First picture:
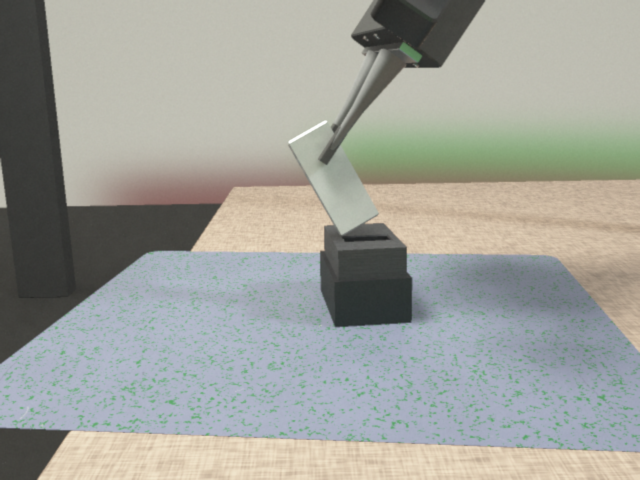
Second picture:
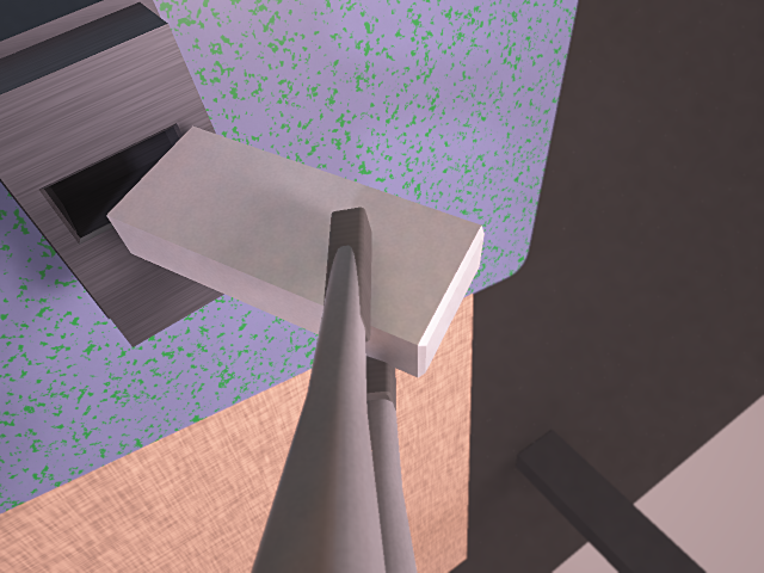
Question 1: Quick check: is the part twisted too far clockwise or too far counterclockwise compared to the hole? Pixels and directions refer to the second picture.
counterclockwise

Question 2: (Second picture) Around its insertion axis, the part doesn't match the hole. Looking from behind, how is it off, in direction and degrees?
Counter-clockwise by 2.2°

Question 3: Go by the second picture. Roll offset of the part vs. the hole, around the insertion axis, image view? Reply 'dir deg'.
ccw 2.2

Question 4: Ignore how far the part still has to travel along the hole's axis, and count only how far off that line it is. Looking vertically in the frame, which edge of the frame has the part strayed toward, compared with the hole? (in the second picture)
The top edge

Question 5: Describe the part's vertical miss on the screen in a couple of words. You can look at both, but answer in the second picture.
Too far up

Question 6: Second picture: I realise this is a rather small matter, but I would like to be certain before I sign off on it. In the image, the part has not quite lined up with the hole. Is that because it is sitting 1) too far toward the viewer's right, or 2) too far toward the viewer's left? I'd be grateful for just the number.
1

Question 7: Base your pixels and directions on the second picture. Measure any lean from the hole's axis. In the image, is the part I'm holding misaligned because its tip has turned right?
No
